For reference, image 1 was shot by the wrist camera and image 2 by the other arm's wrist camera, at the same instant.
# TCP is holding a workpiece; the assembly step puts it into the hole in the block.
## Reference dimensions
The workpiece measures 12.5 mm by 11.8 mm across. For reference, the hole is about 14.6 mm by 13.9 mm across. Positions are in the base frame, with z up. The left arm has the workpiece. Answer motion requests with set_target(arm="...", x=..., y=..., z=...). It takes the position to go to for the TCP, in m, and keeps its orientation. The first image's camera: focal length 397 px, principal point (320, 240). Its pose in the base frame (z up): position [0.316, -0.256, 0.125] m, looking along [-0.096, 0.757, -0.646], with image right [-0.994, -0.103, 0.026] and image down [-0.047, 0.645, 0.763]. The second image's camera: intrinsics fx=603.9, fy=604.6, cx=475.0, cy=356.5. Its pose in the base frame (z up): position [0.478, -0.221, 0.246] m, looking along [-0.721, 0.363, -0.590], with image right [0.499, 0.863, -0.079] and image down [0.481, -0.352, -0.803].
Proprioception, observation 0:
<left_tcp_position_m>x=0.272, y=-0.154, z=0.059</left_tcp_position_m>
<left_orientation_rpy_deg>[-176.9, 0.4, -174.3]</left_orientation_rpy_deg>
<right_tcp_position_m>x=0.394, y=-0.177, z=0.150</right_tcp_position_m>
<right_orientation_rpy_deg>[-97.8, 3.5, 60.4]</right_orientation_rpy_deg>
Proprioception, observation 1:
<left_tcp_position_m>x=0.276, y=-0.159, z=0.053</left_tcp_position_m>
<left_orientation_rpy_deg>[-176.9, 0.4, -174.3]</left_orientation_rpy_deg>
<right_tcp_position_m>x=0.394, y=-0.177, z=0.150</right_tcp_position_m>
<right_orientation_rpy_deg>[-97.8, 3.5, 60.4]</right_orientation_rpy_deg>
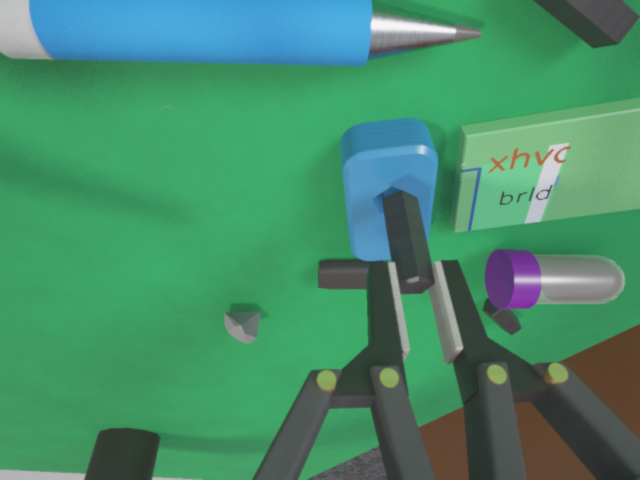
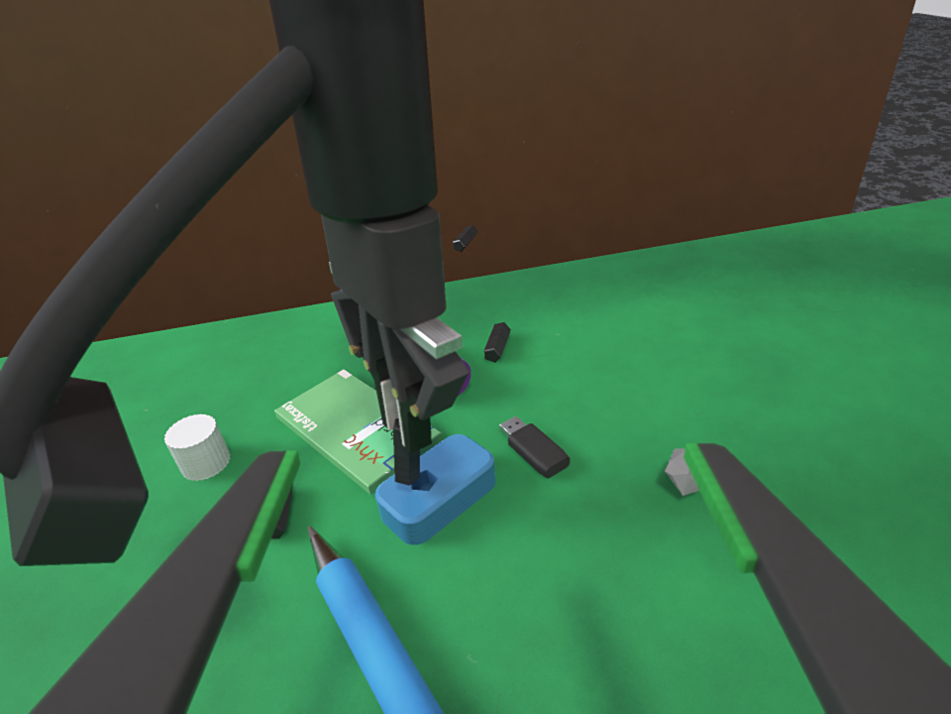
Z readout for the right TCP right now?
0.150
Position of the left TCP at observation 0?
x=0.272, y=-0.154, z=0.059
